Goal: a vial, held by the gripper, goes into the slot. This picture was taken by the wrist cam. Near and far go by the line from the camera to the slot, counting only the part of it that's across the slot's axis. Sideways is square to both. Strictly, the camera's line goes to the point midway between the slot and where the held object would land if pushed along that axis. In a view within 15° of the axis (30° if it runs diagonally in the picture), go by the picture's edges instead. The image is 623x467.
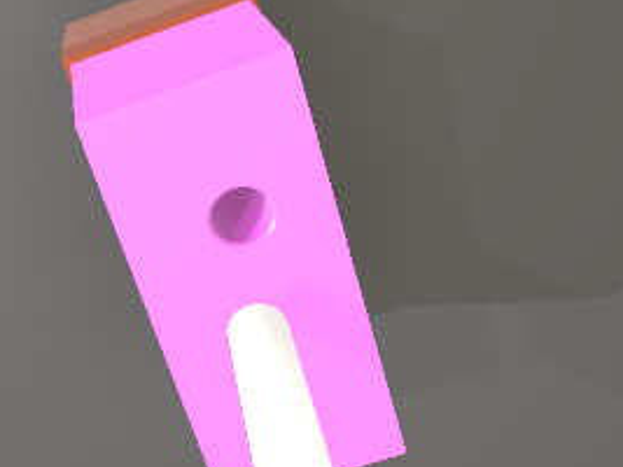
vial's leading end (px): (257, 327)
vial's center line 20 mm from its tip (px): (275, 400)
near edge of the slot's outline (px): (232, 190)
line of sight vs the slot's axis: 26°
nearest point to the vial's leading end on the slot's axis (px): (261, 261)
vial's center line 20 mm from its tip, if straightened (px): (284, 400)
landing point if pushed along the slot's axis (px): (239, 278)
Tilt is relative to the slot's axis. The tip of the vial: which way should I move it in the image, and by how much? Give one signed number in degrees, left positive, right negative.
3°
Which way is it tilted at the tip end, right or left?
right
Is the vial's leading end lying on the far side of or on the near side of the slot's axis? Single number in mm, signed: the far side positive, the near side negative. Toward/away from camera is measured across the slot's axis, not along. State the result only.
+11
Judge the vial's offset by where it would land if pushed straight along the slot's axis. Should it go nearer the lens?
Yes
